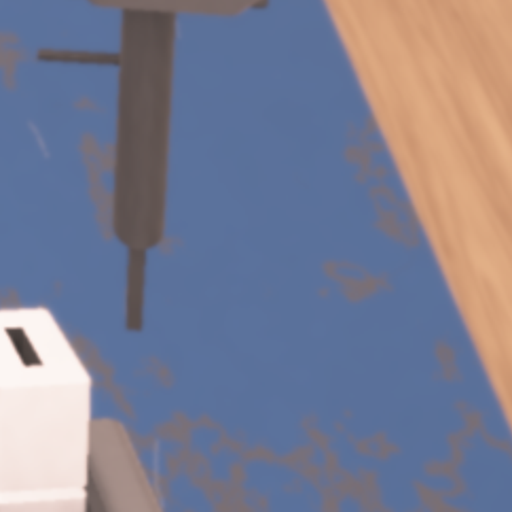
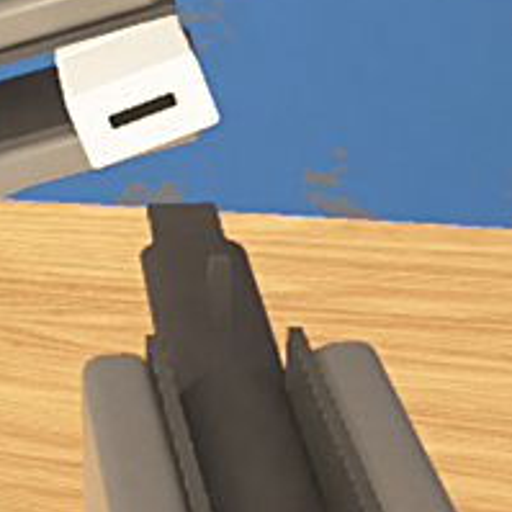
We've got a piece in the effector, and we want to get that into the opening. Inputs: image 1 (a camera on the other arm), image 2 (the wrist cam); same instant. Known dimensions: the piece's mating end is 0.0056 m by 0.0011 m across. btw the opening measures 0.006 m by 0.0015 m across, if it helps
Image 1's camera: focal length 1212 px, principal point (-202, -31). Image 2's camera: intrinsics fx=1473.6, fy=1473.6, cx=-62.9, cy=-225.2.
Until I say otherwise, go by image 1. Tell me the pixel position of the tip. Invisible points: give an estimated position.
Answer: (133, 312)

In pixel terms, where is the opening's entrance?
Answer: (23, 346)

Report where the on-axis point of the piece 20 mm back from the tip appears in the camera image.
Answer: (146, 51)

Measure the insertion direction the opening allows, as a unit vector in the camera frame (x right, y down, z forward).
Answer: [0.02, 0.98, 0.18]

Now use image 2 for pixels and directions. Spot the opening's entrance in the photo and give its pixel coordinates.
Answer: (142, 110)

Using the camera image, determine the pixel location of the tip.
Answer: (180, 208)

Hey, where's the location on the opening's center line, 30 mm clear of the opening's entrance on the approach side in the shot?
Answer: (215, 321)

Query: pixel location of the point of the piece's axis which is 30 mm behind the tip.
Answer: (246, 457)

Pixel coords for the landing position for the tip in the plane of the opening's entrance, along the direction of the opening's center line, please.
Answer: (176, 195)

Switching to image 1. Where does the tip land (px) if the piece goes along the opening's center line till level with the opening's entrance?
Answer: (132, 340)

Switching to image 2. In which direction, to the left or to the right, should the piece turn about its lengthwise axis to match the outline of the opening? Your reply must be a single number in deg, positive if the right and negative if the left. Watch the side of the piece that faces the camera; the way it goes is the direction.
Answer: -20

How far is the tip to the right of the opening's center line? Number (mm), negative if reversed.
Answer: 0.3

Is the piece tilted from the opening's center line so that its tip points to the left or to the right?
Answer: right

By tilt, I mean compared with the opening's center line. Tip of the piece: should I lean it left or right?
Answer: Left.

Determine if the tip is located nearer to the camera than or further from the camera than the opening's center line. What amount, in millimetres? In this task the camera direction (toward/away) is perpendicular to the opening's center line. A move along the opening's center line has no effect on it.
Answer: further, 8.3 mm

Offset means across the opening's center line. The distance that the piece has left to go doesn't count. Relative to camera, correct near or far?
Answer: Near
